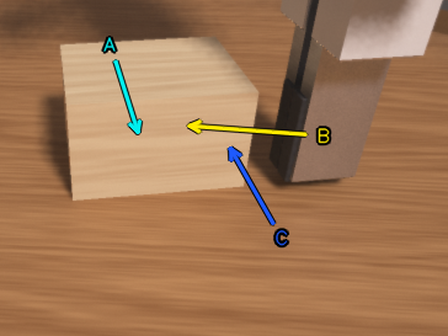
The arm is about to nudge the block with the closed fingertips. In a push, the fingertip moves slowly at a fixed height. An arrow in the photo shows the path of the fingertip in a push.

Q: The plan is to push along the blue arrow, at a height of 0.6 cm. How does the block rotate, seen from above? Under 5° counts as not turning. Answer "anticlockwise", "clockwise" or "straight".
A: anticlockwise
